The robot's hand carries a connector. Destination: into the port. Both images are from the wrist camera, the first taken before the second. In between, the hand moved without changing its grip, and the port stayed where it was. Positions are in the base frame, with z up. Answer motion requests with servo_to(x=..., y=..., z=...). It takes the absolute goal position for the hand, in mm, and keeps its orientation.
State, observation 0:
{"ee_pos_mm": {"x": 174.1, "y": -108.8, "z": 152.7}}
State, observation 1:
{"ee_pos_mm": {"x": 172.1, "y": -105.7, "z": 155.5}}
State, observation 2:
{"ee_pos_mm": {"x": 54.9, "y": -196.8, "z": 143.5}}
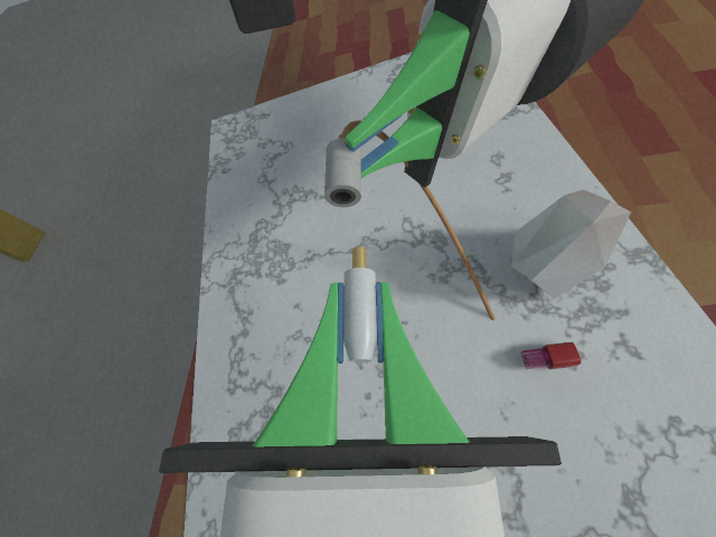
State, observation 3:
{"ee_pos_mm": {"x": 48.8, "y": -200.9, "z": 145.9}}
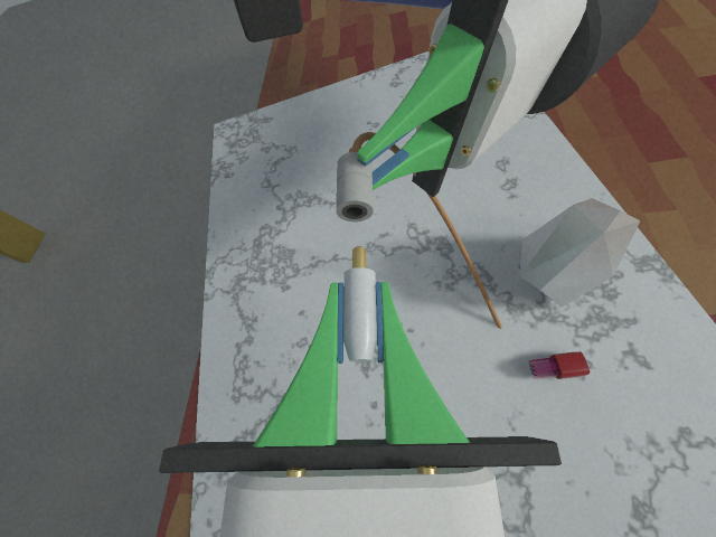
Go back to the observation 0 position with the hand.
servo_to(x=174.1, y=-108.8, z=152.7)

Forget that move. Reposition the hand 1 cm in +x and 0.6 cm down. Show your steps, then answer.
Now at {"x": 48.8, "y": -200.9, "z": 145.9}
Move by {"x": 10.0, "y": 0.0, "z": -6.0}
x: 48.8 + 10.0 = 58.8
y: -200.9 + 0.0 = -200.9
z: 145.9 - 6.0 = 139.9
=> servo_to(x=58.8, y=-200.9, z=139.9)
